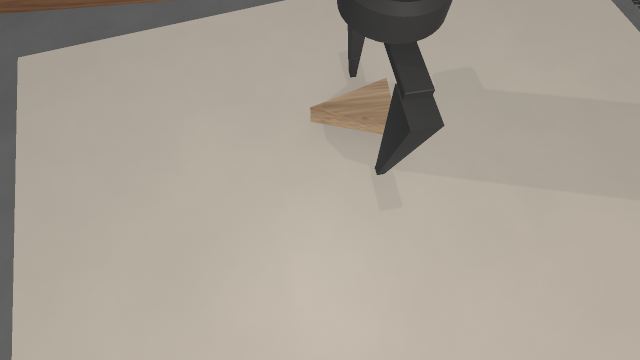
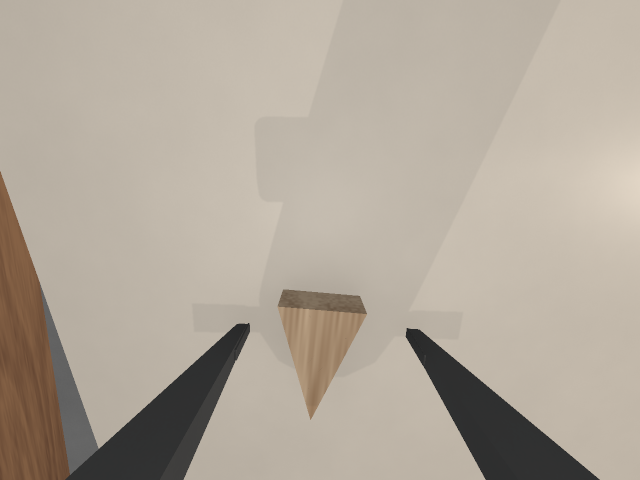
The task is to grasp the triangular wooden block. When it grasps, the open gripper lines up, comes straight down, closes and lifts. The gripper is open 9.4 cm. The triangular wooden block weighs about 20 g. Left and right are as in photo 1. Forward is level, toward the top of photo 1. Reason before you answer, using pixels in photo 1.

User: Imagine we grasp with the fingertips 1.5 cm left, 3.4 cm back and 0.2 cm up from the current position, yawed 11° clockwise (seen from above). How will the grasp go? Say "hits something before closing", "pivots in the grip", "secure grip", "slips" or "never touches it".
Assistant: Open fingertips: (350, 206) and (348, 105)
Their height above the table: 0.6 cm
Way in: a finger hits the triangular wooden block at (353, 94).
Answer: hits something before closing
